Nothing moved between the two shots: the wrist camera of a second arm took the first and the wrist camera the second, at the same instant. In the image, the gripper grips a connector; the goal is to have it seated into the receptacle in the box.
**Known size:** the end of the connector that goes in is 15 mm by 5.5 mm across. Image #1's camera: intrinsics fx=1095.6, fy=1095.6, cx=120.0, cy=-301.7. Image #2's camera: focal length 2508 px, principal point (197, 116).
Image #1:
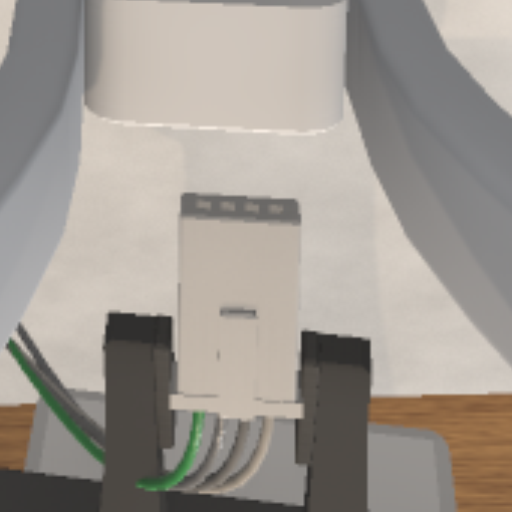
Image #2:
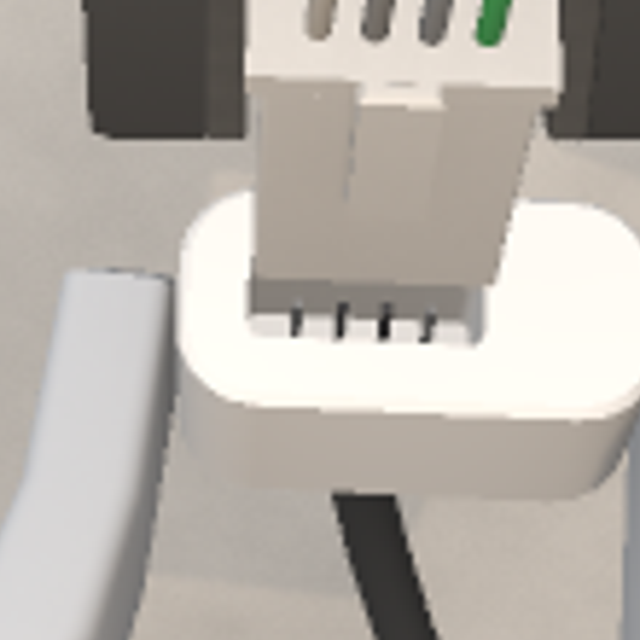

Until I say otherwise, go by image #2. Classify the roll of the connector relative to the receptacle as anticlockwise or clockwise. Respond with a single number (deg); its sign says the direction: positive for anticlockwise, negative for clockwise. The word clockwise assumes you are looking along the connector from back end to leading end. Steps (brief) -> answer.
Across its leading end, its midline runs from (252, 238) to (495, 249)
Matched to the receptacle, that would run from (252, 238) to (495, 249)
So it's rolled about 0°
Final answer: 0
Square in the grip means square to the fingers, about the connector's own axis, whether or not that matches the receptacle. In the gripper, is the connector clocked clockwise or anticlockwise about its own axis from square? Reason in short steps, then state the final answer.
Across its leading end, its midline runs from (252, 238) to (495, 249)
Square in the fingers, that would run from (252, 244) to (495, 244)
So it's rolled about 3° clockwise
Final answer: clockwise
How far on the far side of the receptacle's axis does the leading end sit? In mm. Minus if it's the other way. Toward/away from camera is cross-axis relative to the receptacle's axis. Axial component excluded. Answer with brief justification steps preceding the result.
Image #2: leading end at (373, 244), receptacle at (366, 298)
Image #1: leading end at (240, 206), receptacle at (240, 102)
Let g be the gap along the axis, d the offset away from image #2's camera, and s the offset to the right in image #2
s ≈ 0.0 mm
In image #2 it looks 3.4 mm out along the axis: 0.42 g + 0.91 d = 3.4
In image #1 it looks 12.3 mm out along the axis: 0.9 g - 0.44 d + 0.06 s = 12.3
Solving: g = 12.6 mm, d = -2.1 mm
Final answer: -2.1
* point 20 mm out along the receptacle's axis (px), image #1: (236, 251)
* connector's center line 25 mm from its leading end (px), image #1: (235, 391)
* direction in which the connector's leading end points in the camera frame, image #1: [0.01, -0.99, -0.11]
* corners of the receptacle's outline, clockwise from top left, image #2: (249, 250), (484, 261), (484, 346), (246, 335)
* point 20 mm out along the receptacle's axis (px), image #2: (385, 157)
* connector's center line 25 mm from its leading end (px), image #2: (402, 39)
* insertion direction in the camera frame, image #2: [0.00, 0.48, 0.88]
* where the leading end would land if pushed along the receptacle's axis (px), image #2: (361, 327)
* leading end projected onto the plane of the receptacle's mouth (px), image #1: (242, 111)
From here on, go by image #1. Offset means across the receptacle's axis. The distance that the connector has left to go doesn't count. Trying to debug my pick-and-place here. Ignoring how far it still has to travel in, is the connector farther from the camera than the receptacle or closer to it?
Closer
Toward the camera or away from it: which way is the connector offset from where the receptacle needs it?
Toward
